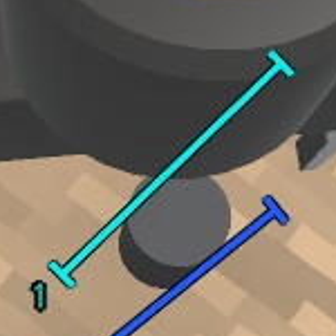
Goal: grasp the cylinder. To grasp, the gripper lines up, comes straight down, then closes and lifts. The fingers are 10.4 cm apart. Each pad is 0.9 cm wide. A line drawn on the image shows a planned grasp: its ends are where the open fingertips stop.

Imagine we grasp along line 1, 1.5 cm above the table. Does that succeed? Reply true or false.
false
